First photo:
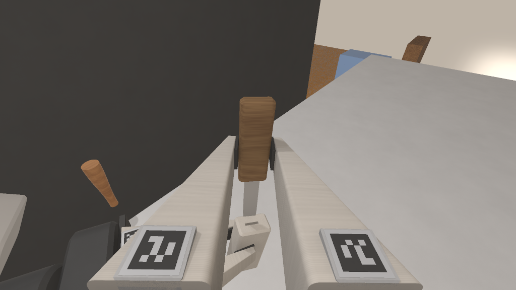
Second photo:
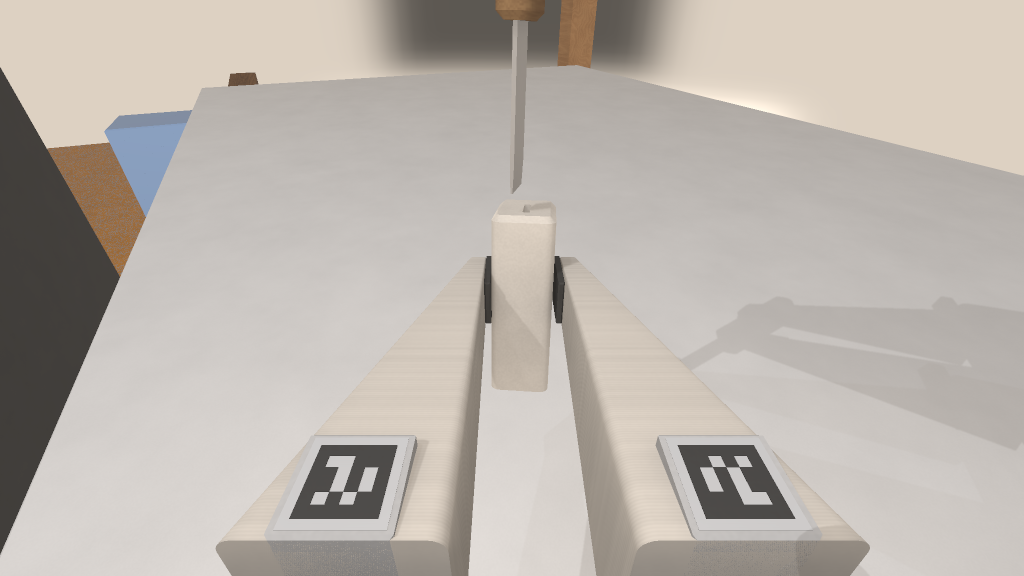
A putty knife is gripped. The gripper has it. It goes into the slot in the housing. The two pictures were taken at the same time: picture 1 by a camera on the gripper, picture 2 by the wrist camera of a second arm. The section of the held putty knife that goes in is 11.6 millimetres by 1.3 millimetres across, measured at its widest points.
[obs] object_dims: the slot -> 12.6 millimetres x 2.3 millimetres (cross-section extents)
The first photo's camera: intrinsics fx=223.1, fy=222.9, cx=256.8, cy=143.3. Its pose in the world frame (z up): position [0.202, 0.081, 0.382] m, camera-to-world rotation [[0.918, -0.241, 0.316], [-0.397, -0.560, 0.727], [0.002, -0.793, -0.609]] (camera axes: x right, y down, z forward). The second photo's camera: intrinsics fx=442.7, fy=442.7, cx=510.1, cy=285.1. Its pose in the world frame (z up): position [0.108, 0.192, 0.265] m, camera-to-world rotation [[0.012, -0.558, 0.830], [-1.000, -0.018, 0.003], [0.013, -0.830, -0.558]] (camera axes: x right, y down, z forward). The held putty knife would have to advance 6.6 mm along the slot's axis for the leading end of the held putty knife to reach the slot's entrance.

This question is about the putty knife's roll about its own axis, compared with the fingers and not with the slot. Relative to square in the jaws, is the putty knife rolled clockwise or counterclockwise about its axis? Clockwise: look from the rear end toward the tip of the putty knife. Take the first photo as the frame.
counterclockwise

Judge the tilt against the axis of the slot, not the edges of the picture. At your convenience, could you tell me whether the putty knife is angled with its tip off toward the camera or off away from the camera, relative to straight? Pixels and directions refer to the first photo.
Away

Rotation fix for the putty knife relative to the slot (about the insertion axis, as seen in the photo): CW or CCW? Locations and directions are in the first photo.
CCW

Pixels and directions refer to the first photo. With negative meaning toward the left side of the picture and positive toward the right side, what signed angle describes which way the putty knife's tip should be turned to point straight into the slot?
-7°

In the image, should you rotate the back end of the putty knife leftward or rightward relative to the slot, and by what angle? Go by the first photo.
Rightward, 7°

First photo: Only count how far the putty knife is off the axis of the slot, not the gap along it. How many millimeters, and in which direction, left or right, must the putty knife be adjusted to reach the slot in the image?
4.0 mm, right

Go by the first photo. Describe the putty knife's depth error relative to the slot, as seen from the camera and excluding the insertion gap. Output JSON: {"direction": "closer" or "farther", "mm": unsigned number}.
{"direction": "farther", "mm": 1.8}

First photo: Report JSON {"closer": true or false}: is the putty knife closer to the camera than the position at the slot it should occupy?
{"closer": false}

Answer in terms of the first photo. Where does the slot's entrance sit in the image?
(251,223)

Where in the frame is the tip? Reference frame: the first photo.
(249,215)

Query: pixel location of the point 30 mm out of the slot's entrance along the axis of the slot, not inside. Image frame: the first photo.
(258,200)

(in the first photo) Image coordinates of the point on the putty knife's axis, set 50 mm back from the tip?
(252,174)

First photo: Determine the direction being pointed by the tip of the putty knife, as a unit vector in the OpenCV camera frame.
[-0.07, 0.80, 0.59]

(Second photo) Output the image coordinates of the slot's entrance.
(527,208)

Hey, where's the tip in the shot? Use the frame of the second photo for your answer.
(516,188)

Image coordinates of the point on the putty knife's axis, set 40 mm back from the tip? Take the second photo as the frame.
(520,46)

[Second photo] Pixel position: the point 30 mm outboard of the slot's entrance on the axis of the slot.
(529,110)

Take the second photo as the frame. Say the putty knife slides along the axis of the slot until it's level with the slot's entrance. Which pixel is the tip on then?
(515,209)

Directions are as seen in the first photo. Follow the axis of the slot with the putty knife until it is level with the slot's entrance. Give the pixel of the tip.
(247,220)

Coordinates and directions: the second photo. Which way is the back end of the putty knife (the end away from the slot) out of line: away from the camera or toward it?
Toward it

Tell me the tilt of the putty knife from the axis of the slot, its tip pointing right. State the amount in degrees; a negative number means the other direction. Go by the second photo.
-1
